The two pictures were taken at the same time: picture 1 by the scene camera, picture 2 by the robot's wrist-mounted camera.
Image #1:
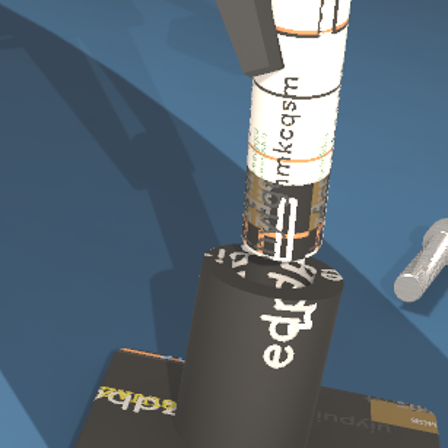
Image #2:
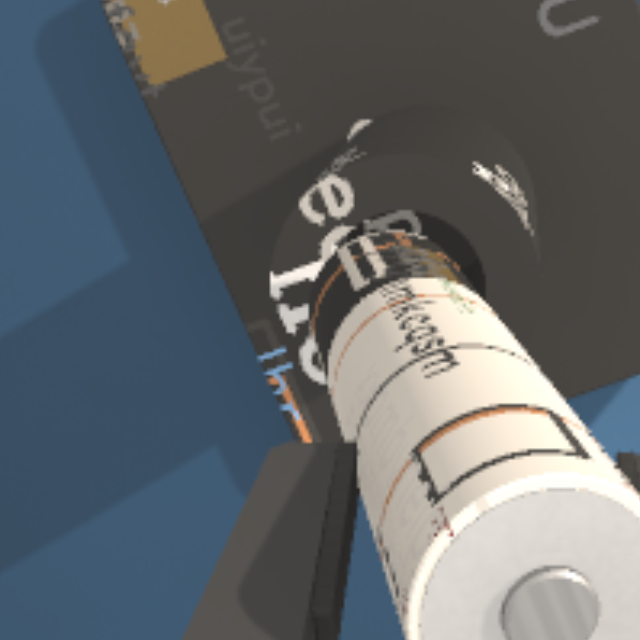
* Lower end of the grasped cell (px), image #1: (281, 239)
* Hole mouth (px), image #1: (273, 270)
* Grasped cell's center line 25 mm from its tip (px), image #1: (290, 142)
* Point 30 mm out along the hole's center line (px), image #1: (298, 144)
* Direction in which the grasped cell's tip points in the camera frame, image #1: [0.00, 0.78, 0.62]
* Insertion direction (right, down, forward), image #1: [-0.14, 0.89, 0.43]
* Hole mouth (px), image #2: (405, 289)
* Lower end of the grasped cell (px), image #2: (387, 307)
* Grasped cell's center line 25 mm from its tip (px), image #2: (429, 385)
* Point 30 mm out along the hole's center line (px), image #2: (378, 378)
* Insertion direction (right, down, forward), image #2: [0.01, -0.25, 0.97]
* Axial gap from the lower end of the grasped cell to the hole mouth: 7.3 mm
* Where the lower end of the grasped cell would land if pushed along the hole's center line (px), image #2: (394, 289)
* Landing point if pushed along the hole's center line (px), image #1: (275, 269)
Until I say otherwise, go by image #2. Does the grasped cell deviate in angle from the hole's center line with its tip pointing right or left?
Left
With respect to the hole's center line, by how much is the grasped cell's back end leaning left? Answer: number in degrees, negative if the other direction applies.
-14
